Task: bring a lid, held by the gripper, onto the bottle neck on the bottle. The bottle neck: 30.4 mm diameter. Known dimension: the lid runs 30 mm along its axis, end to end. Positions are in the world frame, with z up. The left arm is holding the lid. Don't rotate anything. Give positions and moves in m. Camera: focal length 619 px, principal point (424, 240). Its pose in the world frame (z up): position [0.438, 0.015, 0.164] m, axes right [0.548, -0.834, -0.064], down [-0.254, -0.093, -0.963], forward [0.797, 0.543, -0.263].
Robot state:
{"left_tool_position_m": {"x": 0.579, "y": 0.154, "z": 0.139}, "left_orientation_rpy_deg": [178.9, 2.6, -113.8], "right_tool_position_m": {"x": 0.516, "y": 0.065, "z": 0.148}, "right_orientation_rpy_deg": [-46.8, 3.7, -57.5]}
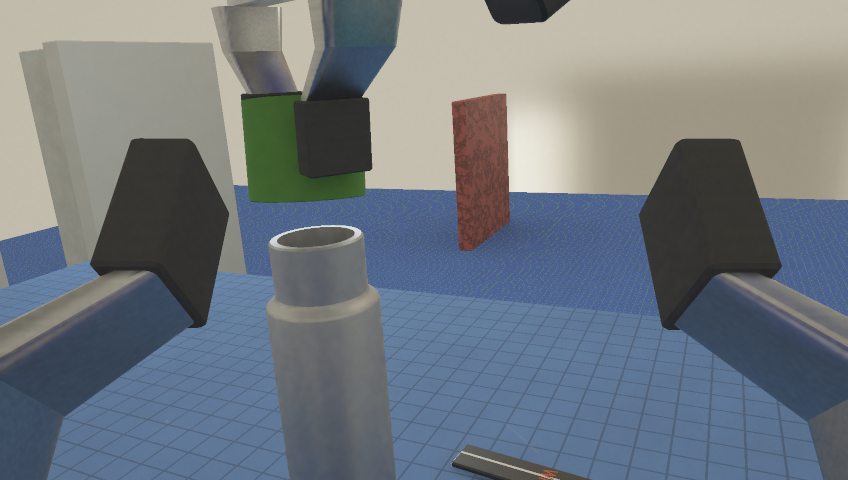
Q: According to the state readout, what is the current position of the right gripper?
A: {"x": 0.516, "y": 0.065, "z": 0.148}
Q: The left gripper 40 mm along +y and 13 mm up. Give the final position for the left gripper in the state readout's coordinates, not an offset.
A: {"x": 0.579, "y": 0.194, "z": 0.152}
